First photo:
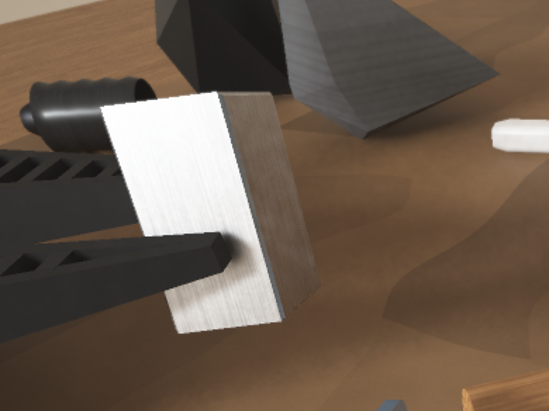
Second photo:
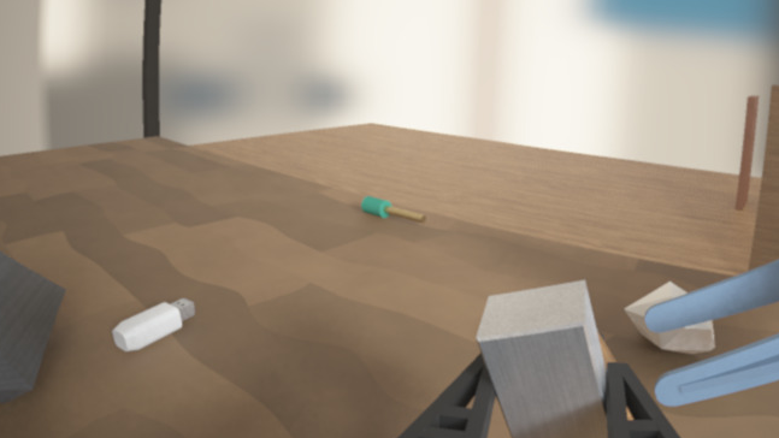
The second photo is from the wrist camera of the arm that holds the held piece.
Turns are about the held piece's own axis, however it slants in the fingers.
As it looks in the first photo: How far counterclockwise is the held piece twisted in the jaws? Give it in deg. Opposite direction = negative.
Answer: -16
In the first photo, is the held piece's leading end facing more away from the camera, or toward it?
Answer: Toward
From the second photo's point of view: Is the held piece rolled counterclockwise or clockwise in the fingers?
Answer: Counterclockwise
